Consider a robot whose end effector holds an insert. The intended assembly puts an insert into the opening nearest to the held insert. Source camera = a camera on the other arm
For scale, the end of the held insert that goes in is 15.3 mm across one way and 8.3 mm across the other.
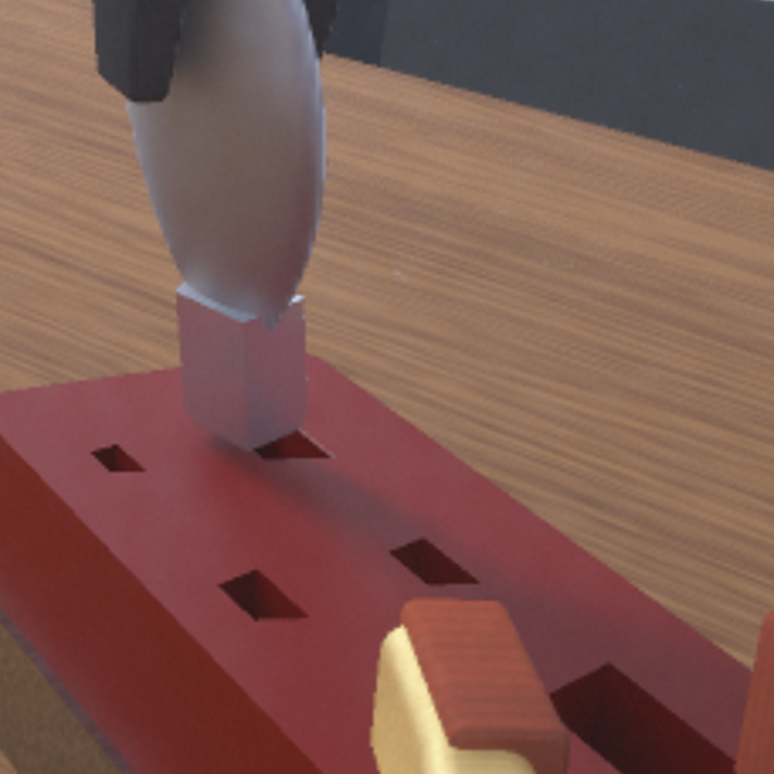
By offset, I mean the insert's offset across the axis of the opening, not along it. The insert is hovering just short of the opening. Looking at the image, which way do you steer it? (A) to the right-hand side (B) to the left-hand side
A

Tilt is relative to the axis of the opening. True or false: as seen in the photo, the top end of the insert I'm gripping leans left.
True

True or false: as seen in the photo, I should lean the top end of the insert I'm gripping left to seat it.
False

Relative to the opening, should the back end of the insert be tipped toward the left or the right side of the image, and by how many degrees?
Toward the right side, 8 degrees

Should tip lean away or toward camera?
toward

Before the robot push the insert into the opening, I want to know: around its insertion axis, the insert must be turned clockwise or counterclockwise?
Clockwise

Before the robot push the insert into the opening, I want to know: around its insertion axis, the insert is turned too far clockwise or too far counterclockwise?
Too far counterclockwise

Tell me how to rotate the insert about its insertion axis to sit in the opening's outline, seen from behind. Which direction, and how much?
Clockwise, 18 degrees

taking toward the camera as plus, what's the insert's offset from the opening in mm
+3.1 mm
